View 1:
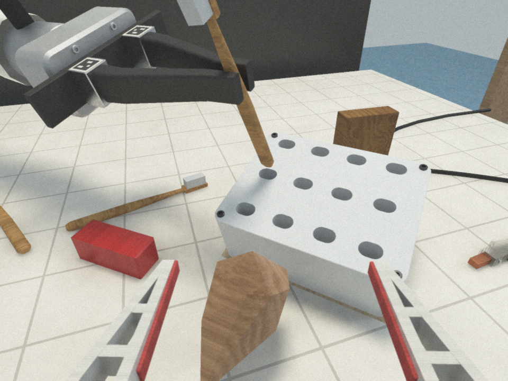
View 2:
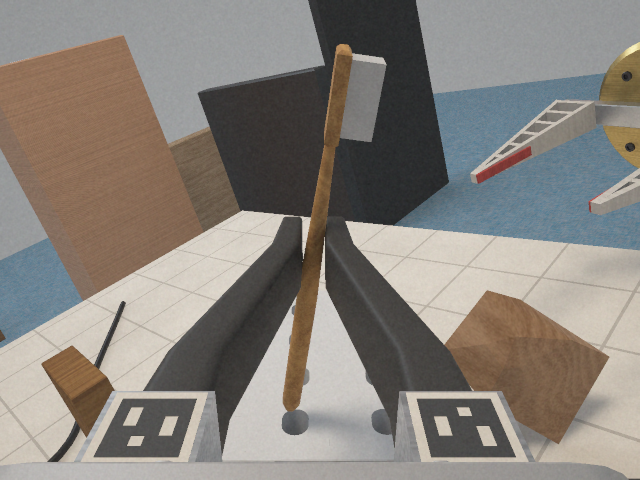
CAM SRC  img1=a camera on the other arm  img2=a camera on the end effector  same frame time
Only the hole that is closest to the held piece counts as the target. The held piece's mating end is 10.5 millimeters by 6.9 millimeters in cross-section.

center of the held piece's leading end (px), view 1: [268, 165]
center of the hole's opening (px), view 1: [267, 173]
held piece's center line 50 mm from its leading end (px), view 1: [248, 113]
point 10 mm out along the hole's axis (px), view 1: [266, 164]
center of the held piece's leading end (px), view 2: [290, 405]
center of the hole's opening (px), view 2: [295, 421]
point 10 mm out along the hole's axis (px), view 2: [294, 402]
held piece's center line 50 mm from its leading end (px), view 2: [305, 305]
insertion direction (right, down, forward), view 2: [0.00, 0.91, 0.41]
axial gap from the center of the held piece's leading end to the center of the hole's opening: 8 mm
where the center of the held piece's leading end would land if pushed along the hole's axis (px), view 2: [290, 420]
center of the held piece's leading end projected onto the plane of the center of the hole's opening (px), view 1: [269, 172]
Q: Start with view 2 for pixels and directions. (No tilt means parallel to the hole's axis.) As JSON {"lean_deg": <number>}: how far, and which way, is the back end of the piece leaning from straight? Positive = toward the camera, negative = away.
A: {"lean_deg": 7}
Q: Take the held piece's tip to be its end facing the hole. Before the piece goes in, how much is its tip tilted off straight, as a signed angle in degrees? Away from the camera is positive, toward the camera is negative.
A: +7°
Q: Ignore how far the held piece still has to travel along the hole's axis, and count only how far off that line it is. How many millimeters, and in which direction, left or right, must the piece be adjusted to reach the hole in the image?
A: 2 mm, right
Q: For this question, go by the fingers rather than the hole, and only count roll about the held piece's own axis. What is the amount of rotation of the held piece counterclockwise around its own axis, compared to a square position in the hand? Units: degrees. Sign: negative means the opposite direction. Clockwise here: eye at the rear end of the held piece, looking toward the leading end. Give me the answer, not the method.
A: 0
